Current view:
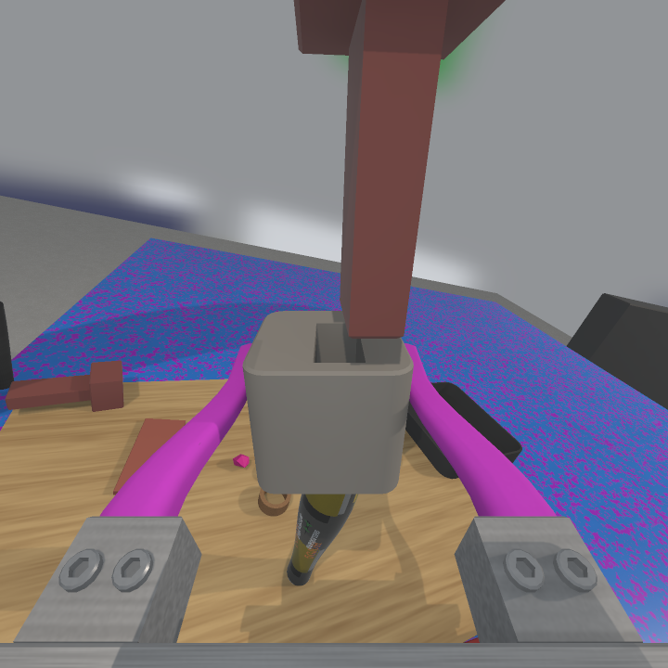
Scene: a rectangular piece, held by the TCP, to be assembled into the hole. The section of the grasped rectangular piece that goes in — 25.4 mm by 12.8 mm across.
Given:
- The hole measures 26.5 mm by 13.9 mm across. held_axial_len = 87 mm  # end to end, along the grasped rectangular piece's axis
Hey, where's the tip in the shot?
[367, 319]
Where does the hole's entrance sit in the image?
[337, 340]
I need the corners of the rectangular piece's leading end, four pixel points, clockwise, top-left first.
[343, 304], [378, 304], [397, 338], [352, 338]
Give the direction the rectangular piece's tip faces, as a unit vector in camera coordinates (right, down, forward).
[-0.02, 0.91, 0.42]
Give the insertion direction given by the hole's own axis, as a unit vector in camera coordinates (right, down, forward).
[0.00, 0.91, 0.42]
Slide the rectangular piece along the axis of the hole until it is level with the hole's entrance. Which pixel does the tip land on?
[365, 351]
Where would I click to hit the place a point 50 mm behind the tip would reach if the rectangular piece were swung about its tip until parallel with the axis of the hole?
[380, 88]
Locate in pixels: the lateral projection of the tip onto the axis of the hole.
[338, 309]
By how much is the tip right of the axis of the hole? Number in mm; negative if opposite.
+8
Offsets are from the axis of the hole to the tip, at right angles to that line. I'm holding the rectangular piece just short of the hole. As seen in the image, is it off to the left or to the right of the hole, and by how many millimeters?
To the right, 8 mm
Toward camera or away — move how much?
7 mm away from the camera.
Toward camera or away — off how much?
7 mm toward the camera.
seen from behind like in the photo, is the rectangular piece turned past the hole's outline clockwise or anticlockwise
anticlockwise
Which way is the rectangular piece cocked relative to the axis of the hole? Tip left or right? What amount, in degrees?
Left, 1.1°
